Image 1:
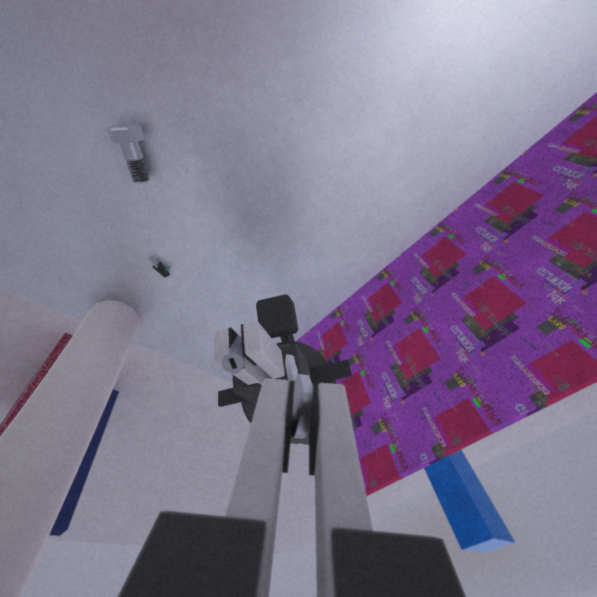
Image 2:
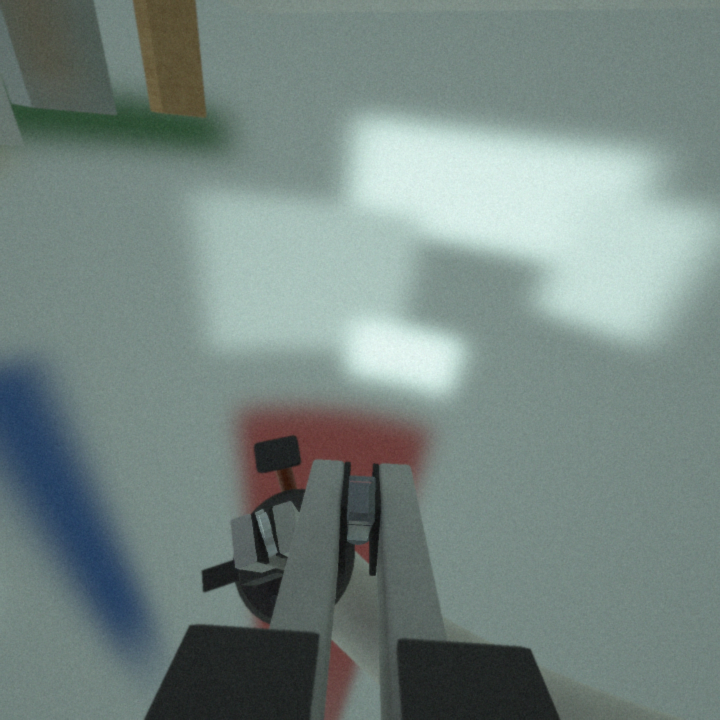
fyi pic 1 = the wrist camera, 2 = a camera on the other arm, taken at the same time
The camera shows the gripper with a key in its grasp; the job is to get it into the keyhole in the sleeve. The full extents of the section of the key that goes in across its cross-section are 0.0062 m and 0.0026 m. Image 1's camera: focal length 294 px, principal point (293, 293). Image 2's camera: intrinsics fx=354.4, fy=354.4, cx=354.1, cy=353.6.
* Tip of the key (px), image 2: (264, 519)
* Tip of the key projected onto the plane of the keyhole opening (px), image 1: (289, 347)
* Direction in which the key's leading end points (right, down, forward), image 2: [0.19, -0.53, -0.83]
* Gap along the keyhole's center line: 9.3 mm
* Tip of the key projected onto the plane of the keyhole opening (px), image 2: (258, 514)
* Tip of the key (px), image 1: (288, 356)
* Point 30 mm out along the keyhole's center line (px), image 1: (215, 397)
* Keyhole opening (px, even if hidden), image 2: (358, 523)
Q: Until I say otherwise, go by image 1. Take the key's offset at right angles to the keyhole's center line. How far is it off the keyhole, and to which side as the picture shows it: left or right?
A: 25.4 mm to the right
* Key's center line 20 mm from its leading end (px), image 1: (293, 376)
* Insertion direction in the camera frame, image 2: [0.01, -0.55, -0.84]
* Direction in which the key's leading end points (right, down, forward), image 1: [-0.12, -0.22, 0.97]
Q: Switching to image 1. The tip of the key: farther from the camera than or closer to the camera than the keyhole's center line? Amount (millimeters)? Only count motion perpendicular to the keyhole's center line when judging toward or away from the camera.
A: 19.0 mm closer
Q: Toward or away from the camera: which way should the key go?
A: Away from the camera
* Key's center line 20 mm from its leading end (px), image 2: (265, 526)
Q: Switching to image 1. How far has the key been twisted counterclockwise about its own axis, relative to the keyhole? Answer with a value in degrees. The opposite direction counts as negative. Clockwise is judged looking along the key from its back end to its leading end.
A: -30
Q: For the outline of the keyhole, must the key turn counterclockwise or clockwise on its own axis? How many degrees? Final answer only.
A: 30° counterclockwise
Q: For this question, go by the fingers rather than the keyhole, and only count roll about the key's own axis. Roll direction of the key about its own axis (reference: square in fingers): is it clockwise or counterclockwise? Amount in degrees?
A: 9° clockwise
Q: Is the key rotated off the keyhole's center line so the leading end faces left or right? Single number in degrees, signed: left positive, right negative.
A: 9
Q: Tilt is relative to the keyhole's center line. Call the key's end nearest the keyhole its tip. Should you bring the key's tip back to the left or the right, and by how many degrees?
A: The right, 9°
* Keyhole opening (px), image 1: (233, 363)
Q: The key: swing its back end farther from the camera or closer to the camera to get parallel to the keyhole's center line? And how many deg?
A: 6° farther
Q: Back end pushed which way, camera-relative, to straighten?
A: Away from the camera.
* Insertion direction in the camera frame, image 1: [0.05, -0.27, 0.96]
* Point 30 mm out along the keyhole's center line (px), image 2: (356, 534)
